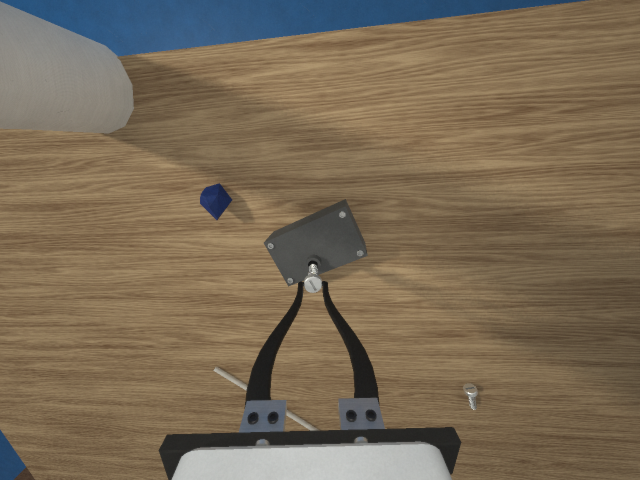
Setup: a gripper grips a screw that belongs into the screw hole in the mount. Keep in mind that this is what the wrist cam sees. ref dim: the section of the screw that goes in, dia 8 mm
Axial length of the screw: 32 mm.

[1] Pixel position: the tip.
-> [313, 267]

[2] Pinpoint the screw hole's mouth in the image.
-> [313, 265]

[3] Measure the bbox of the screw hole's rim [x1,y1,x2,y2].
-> [308, 260, 318, 269]

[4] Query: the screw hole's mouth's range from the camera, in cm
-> 23.9 cm

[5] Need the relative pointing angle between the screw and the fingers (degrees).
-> 0

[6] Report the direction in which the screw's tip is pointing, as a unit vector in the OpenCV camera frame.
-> [-0.02, -0.34, 0.94]

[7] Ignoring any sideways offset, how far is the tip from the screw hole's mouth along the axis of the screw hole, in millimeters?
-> 2.4 mm

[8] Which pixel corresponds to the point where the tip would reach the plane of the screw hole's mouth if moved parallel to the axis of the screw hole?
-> [313, 266]

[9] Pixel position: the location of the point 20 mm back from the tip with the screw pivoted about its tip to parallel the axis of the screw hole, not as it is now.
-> [310, 278]

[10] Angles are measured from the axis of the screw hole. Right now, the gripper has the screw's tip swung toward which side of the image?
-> Left

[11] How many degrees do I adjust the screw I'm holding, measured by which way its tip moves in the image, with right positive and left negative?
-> 7°

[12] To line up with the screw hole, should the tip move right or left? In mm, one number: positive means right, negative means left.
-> -0.7
